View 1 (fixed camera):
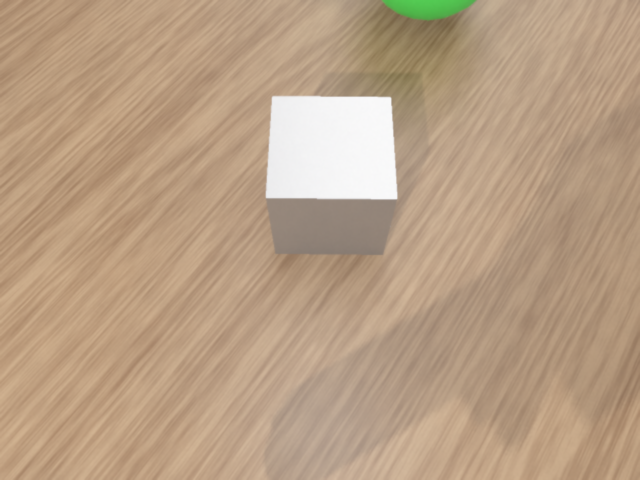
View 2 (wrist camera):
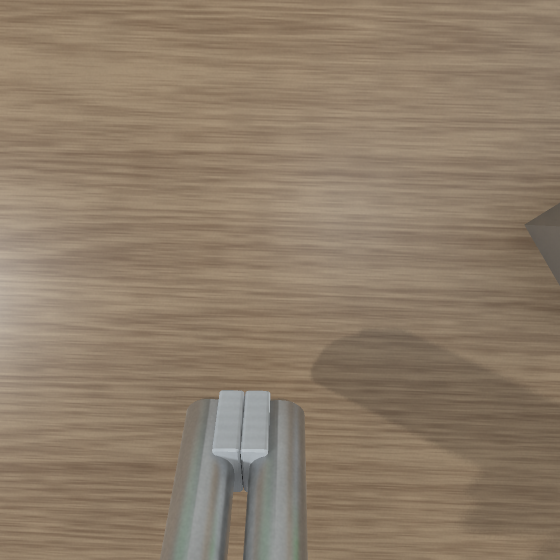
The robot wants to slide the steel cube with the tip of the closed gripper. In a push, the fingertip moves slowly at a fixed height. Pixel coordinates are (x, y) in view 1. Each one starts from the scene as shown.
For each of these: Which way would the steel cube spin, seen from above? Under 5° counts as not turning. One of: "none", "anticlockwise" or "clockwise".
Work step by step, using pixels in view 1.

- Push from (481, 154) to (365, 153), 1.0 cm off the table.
Center of mass: (330, 179)
Looking along the push, its line passes 1.9 cm right of the center of mass.
Pushing on the right turns it counterclockwise.
Answer: anticlockwise

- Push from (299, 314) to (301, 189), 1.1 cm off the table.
Center of mass: (330, 179)
Looking along the push, its line passes 1.1 cm left of the center of mass.
Pushing on the left turns it clockwise.
Answer: clockwise
